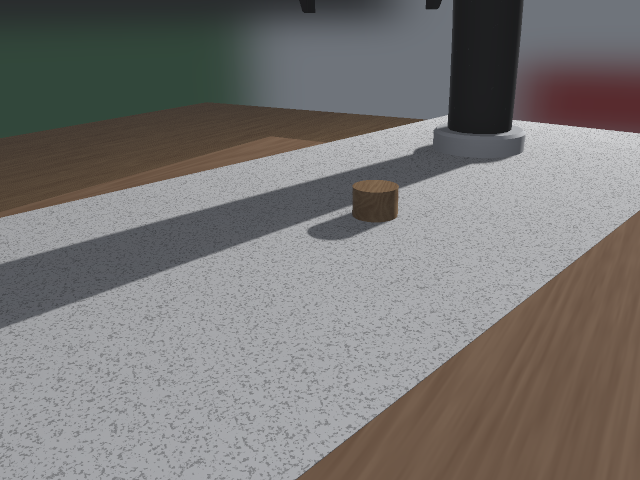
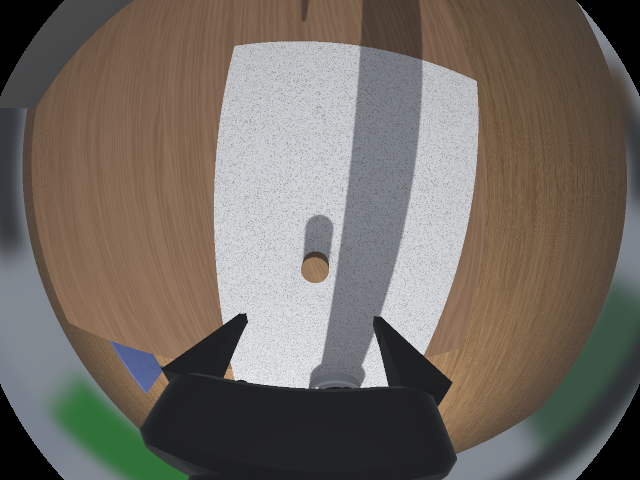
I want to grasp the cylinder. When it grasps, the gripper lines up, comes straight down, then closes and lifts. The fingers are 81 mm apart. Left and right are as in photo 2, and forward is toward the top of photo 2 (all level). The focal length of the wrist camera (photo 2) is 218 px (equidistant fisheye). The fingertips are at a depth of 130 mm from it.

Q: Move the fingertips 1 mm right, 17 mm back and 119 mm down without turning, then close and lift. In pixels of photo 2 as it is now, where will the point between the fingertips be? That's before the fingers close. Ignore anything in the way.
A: (317, 270)

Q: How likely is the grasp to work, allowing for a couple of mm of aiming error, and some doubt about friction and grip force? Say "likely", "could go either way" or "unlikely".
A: likely

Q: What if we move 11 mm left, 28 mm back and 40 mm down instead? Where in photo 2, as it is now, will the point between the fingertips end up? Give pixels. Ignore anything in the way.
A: (299, 319)

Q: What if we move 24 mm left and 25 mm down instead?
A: (279, 299)
